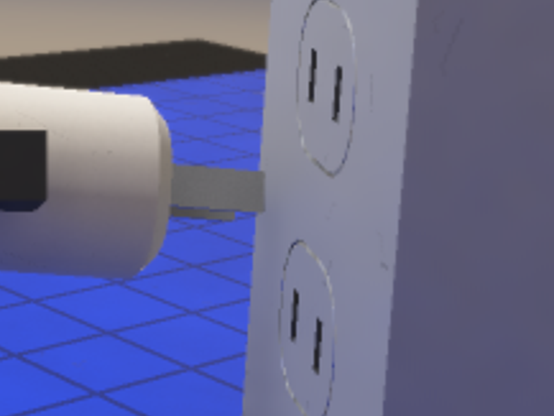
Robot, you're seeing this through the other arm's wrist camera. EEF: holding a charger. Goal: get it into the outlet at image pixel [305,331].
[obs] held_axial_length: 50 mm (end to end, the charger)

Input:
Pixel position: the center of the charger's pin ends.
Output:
[248, 197]

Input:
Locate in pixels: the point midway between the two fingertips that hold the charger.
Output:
[25, 190]

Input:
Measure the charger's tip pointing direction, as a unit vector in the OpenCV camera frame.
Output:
[0.96, 0.10, 0.26]

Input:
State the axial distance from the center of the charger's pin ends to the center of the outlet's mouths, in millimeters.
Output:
2.3

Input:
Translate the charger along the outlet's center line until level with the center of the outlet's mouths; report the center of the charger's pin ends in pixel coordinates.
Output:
[262, 197]

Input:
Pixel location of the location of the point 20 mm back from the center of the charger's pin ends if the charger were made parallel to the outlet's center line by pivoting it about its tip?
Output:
[121, 195]

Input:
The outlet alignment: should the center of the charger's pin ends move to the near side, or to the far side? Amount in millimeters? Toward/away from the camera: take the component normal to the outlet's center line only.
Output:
24.9 mm to the near side

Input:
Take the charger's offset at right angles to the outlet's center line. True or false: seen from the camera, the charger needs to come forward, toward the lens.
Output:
True

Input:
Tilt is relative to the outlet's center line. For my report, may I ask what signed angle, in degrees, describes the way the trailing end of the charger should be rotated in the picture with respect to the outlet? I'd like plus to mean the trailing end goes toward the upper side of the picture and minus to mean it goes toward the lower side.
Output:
-3°

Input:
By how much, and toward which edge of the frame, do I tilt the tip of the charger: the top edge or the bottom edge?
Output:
3° toward the top edge

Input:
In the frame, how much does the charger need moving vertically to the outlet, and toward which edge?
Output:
19.4 mm, toward the bottom edge

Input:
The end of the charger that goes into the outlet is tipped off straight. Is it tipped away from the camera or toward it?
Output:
away

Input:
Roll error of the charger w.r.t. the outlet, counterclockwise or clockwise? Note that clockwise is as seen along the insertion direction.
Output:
counterclockwise

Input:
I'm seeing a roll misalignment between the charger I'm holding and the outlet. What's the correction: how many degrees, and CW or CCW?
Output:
22° CW

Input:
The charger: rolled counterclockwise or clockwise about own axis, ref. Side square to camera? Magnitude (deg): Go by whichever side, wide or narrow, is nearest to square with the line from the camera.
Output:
8° counterclockwise
